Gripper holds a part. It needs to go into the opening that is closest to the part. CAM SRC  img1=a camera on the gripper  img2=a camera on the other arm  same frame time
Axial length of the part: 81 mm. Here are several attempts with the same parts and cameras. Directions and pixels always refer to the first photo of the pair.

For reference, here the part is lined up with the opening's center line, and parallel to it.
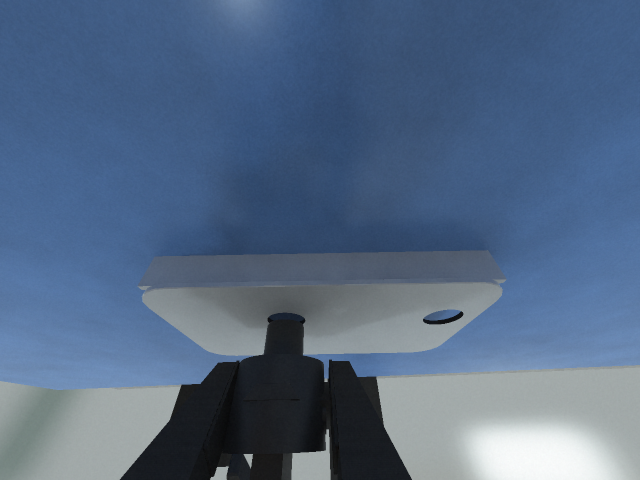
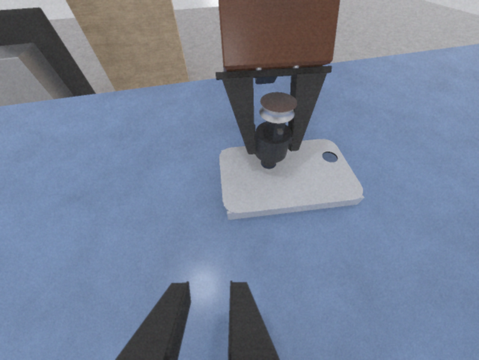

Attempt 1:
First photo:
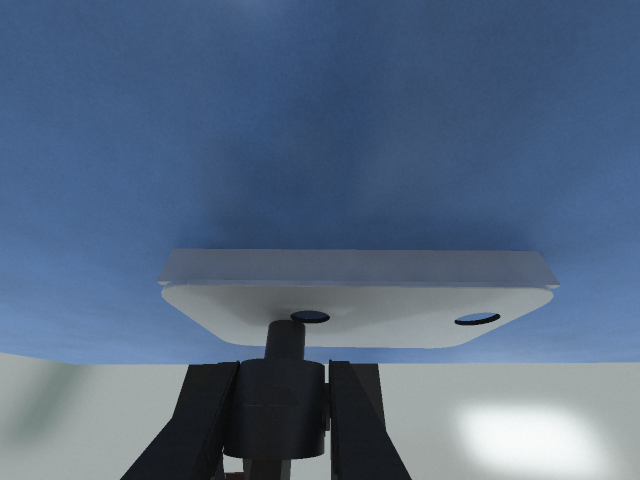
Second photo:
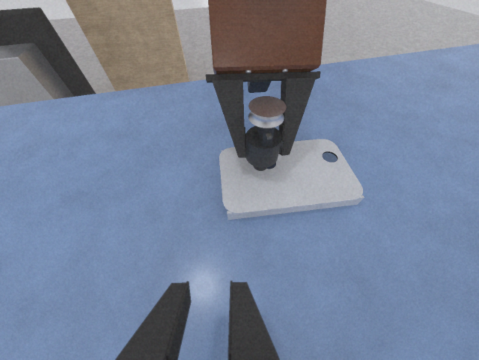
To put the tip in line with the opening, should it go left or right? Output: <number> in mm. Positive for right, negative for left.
+10.9

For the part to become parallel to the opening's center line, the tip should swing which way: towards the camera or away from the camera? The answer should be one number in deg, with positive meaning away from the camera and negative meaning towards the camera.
0

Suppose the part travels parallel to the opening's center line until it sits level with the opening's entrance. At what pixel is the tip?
[288, 320]

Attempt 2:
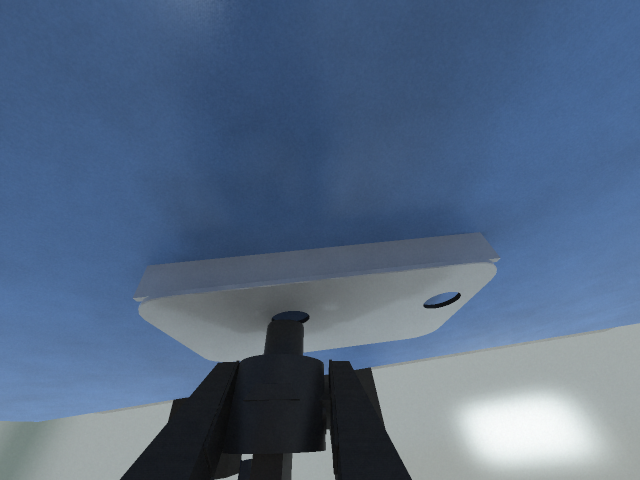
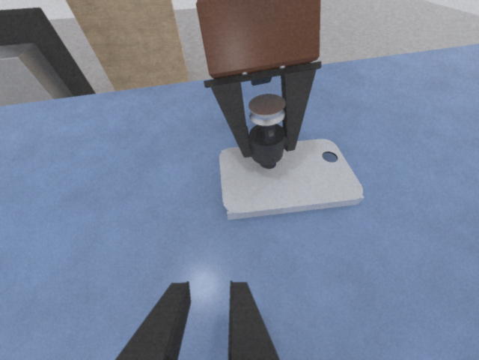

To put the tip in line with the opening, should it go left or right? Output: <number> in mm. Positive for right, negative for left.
+2.5

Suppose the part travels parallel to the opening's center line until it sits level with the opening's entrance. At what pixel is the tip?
[285, 320]

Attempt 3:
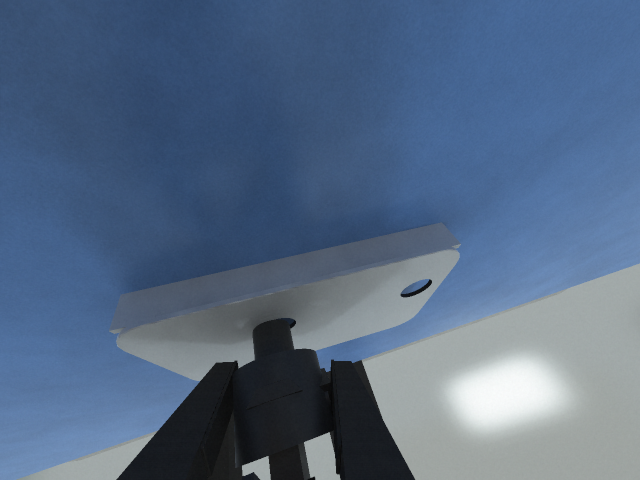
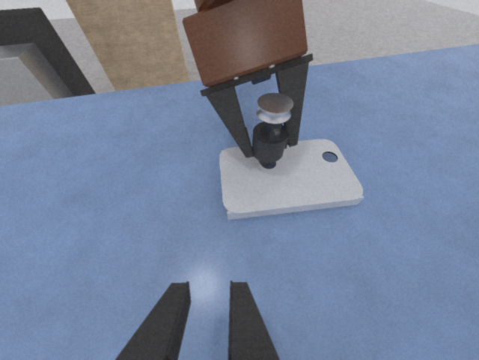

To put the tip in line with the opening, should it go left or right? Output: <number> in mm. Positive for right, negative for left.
+3.3

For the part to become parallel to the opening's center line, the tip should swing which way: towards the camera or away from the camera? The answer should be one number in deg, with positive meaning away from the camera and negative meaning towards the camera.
0

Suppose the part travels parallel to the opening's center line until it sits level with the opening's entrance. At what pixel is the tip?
[270, 326]

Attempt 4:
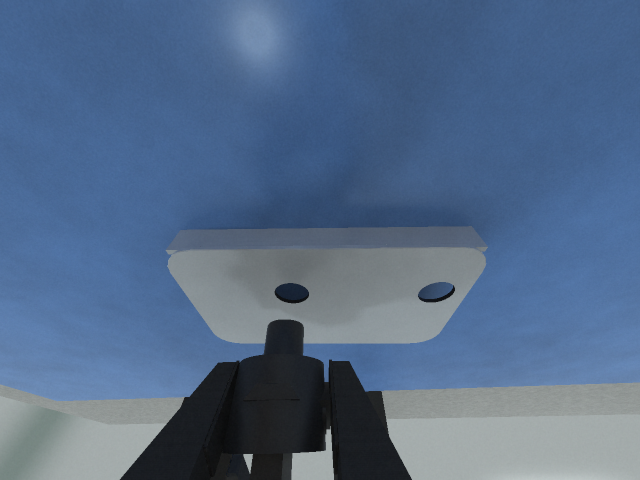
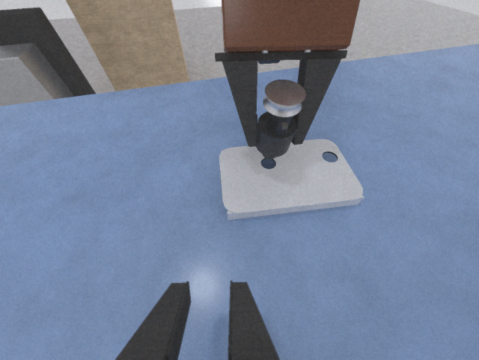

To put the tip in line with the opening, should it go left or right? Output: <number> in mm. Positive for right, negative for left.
+1.0

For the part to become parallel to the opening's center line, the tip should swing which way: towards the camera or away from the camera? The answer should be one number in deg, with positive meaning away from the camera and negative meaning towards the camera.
+7

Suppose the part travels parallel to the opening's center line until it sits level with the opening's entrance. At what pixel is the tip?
[289, 295]
